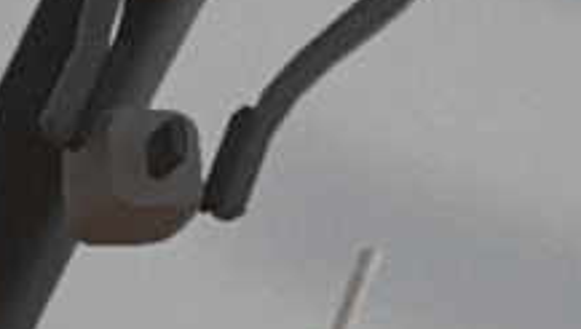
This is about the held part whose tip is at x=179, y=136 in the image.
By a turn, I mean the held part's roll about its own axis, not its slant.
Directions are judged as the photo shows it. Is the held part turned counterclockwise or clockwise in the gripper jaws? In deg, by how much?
26 degrees counterclockwise

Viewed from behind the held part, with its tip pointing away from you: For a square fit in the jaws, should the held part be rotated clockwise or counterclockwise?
Counterclockwise

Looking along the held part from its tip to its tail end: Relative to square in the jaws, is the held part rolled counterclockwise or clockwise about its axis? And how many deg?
26 degrees counterclockwise
